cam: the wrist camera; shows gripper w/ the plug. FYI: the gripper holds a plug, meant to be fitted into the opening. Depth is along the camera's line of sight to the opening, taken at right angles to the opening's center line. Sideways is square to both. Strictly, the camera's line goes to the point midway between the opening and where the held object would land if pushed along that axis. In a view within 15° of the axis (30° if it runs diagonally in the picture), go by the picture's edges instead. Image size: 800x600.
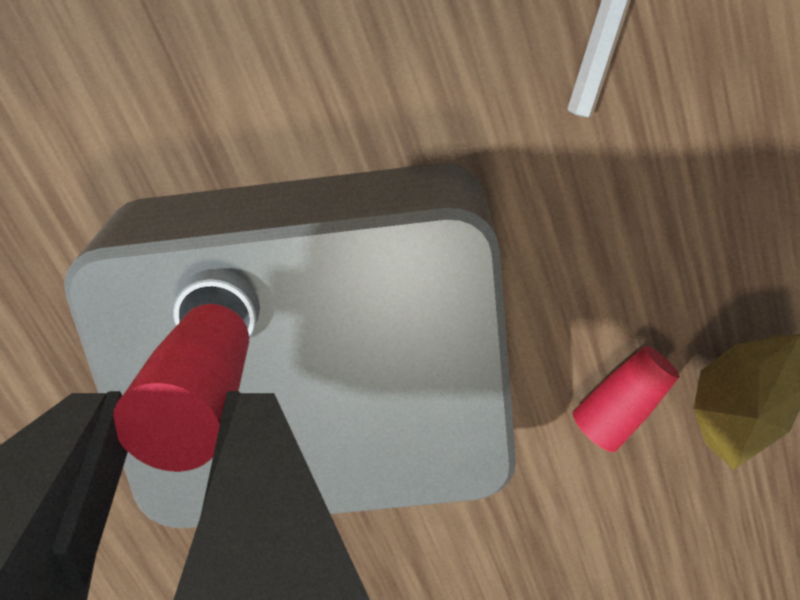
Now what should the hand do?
Swing the plug's tail end 2.9° right and 3.1° to the near side, pivoting on its tip. Shift the plug 1.4 mm left and 16.0 mm to the far side. Then slide it straight in.
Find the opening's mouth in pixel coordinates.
x=214, y=317
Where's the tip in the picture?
x=215, y=334
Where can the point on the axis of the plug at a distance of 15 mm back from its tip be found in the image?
x=189, y=384
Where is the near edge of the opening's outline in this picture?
x=226, y=288
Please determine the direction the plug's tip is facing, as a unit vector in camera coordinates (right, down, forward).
[0.07, -0.47, 0.88]
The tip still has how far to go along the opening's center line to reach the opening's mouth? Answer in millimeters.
32.4 mm
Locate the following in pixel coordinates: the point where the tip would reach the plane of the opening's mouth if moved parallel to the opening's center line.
x=246, y=256
